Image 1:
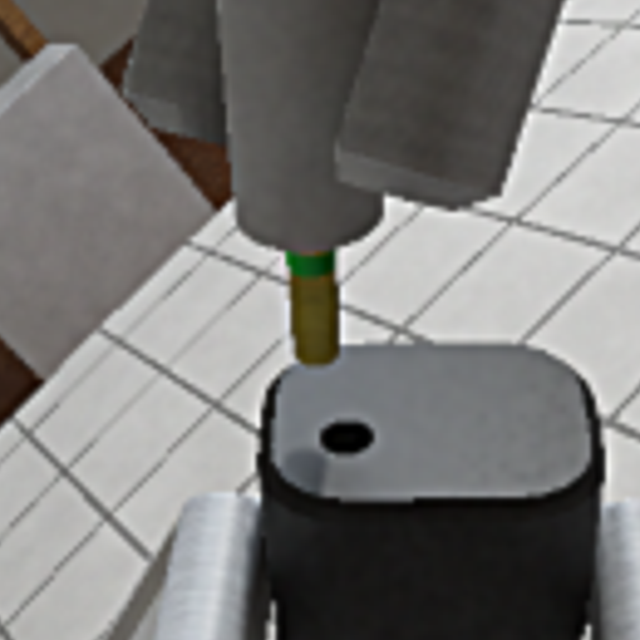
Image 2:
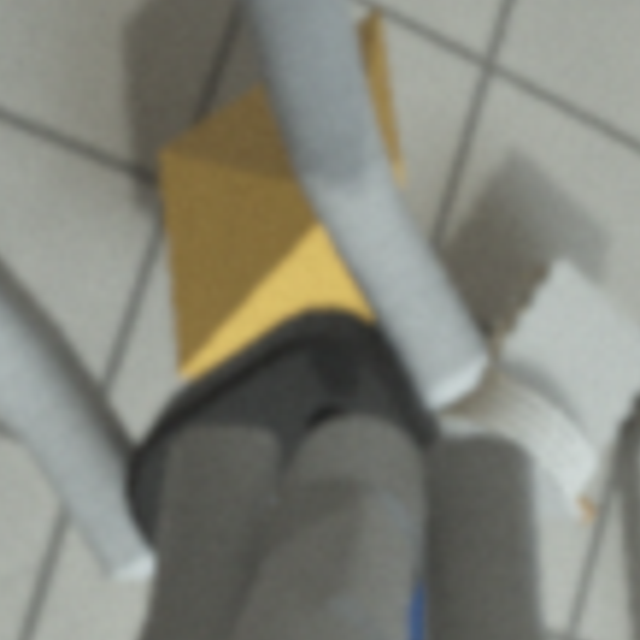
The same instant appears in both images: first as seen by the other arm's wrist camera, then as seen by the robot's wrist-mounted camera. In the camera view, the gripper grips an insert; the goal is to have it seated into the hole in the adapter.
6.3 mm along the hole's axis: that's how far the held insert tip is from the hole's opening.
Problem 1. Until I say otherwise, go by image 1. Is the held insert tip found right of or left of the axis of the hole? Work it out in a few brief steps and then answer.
Tip at [316, 352], hole at [346, 437]
Gap along the axis ≈ 6.3 mm
Pushed straight in, it lands at [320, 416]
Its miss has a component of 25.0 px left
Scale that way ≈ 12.56 px/mm
Offset = 25.0 / 12.56 = 2.0 mm
Final answer: left
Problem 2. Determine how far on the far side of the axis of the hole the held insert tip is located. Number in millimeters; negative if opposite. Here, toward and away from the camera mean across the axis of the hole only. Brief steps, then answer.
Tip at [316, 352], hole at [346, 437]
Gap along the axis ≈ 6.3 mm
Pushed straight in, it lands at [320, 416]
Its miss has a component of 22.4 px away from the camera
Scale that way ≈ 7.75 px/mm
Offset = 22.4 / 7.75 = 2.9 mm
Final answer: 2.9
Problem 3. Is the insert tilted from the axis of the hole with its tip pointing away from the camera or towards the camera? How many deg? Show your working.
Tip at [316, 352]
20 mm back along its center line: [305, 127]
If it were straight, that would be at [304, 120]
The difference has a component of 6.4 px towards the camera
At about 6.13 px/mm, that's 6.4 / 6.13 = 1.0 mm
Its tail end leans asin(1.0 / 20) = 3° that way, so its tip points away from the camera
Final answer: away, 3°
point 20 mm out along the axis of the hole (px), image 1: [337, 217]
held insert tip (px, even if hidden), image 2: [365, 454]
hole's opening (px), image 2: [328, 426]
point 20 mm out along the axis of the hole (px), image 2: [320, 478]
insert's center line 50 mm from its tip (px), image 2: [325, 612]
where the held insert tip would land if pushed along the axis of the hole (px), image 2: [365, 439]
